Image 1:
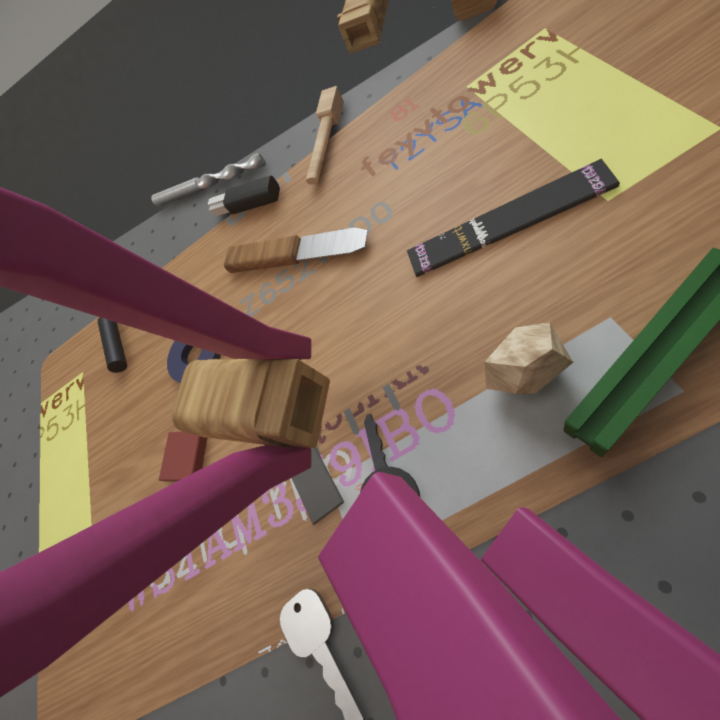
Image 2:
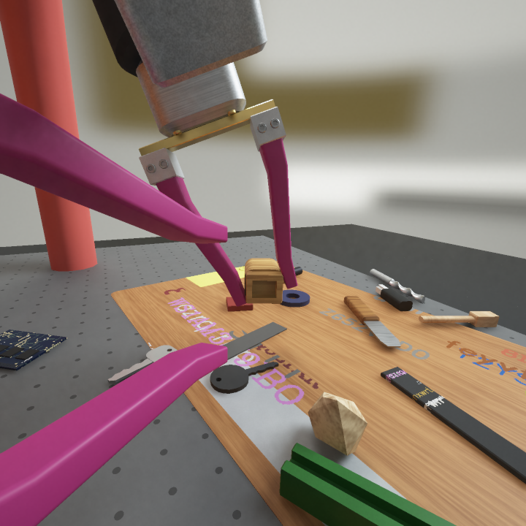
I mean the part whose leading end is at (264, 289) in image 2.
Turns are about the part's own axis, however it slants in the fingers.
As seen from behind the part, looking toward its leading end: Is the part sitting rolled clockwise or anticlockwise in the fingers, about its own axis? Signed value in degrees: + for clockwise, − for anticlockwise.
-20
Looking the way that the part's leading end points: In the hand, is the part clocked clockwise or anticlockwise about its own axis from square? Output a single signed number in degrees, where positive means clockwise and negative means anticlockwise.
-20
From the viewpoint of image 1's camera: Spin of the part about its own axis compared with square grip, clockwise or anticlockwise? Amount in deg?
Clockwise, 20°
